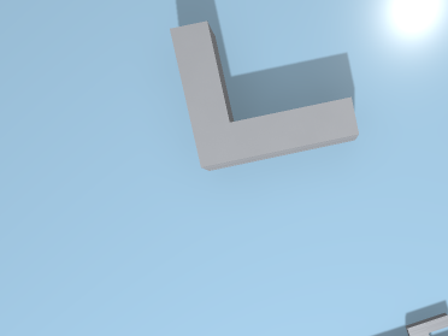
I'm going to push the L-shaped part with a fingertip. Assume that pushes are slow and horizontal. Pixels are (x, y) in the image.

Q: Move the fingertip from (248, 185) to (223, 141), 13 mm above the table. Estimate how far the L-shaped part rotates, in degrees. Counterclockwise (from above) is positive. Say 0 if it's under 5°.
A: -18
